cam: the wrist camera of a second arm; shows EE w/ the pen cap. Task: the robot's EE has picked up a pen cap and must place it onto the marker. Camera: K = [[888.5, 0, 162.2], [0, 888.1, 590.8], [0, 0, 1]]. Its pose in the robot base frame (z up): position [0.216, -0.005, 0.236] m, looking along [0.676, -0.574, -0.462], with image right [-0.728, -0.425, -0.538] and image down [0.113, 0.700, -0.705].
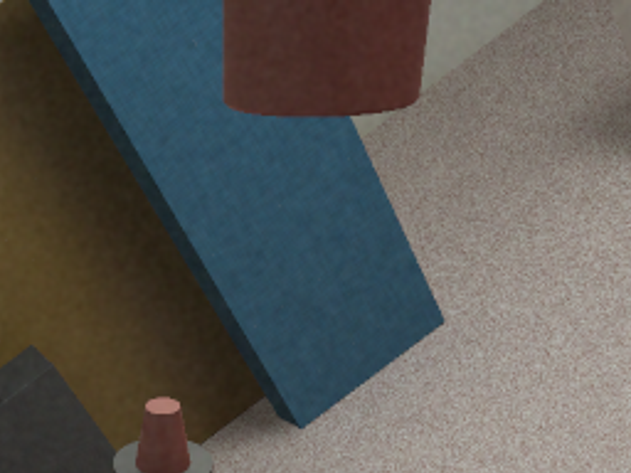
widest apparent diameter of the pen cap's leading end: 196 px
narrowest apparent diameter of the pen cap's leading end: 30 px

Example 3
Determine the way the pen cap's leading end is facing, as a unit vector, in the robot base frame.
[0.47, 0.21, -0.86]
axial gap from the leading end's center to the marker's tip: 2.55 cm
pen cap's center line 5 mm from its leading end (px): (324, 19)
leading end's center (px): (319, 101)

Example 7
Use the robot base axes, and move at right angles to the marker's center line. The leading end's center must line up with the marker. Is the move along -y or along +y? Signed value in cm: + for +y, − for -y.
+0.26

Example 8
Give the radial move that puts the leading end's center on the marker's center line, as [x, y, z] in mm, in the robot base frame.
[9.2, 2.6, 6.3]

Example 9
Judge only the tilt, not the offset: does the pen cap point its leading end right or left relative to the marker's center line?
right

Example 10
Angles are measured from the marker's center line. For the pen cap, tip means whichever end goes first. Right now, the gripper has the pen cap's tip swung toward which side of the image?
Right

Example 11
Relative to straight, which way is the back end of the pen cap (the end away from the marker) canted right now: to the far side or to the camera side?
Far side

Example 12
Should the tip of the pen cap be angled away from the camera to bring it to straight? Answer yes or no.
yes
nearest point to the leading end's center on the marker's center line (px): (163, 94)
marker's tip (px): (163, 405)
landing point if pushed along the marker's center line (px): (287, 418)

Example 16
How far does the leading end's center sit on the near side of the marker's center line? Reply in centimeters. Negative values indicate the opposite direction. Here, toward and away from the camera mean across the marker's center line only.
+0.15

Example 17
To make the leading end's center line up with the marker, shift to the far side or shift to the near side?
far side
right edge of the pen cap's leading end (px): (417, 98)

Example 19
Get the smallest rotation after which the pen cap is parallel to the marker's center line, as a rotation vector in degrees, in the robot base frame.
[-1, -3, -2]
